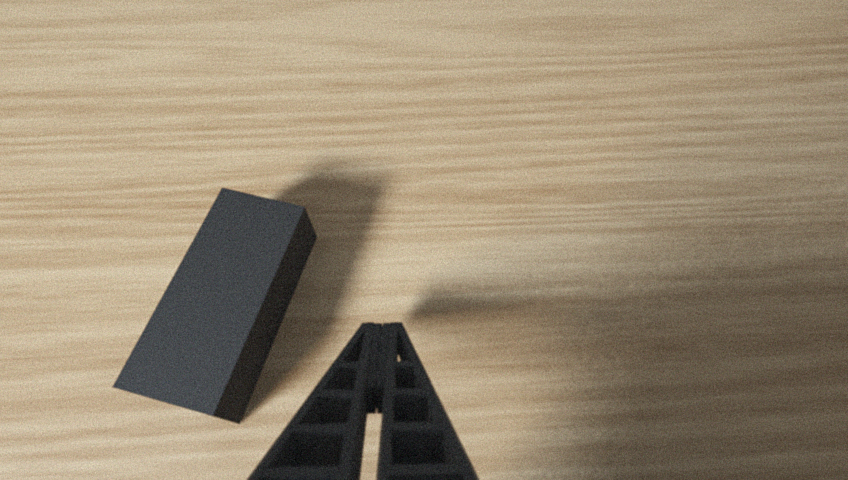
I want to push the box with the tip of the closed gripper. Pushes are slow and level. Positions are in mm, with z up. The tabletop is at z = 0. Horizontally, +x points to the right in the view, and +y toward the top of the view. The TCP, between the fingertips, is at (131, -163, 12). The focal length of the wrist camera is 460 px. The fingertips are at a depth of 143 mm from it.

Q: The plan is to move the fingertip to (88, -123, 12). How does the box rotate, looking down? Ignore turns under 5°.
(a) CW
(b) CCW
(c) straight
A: b
